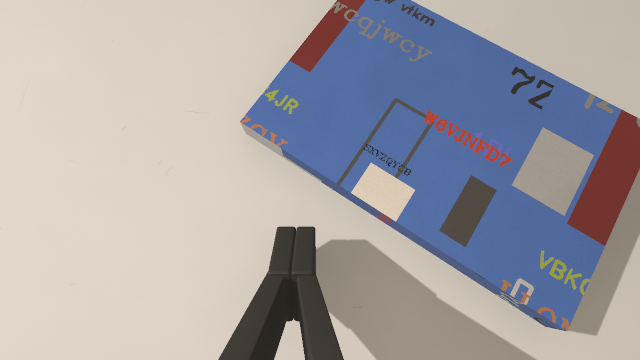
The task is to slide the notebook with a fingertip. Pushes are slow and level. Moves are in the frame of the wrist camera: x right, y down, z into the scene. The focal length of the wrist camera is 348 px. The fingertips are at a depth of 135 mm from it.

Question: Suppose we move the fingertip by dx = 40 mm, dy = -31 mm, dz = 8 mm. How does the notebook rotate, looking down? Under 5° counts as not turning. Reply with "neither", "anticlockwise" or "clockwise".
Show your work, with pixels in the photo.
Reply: The push goes from (297, 249) to (396, 170).
In the photo, it goes mostly right.
The center of mass is at (442, 131).
The push's line passes through the center of mass.
Pushing right, through the center of mass, slides it with almost no turn.
Answer: neither

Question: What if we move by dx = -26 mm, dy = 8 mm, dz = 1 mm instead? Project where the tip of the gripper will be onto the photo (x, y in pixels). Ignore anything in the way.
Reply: (229, 269)
